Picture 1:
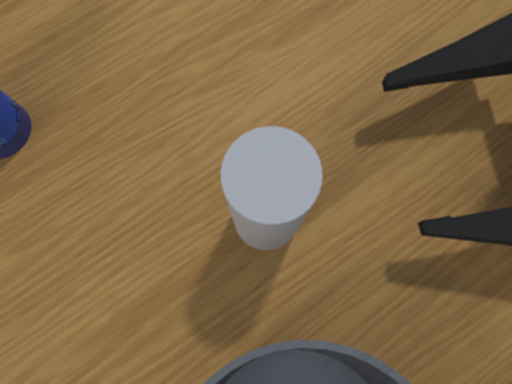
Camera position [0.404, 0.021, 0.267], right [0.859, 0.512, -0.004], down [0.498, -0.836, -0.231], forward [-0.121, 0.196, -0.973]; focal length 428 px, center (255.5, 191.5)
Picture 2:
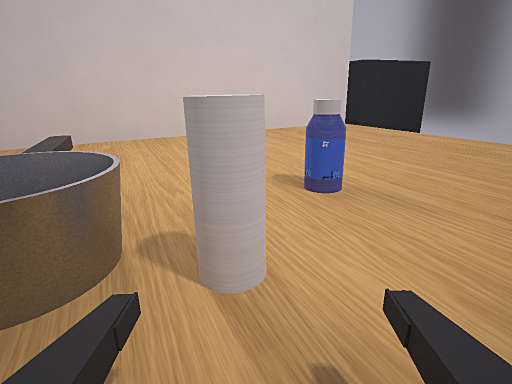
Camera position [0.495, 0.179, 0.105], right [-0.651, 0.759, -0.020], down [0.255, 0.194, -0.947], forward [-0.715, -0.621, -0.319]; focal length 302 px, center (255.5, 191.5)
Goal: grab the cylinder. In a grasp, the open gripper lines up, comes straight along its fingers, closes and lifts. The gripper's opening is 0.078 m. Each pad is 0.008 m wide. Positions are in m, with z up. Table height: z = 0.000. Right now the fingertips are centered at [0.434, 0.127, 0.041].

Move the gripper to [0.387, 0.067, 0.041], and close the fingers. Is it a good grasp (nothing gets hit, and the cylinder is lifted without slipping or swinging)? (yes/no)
yes

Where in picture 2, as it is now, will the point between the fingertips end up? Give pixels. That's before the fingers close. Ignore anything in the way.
[232, 212]
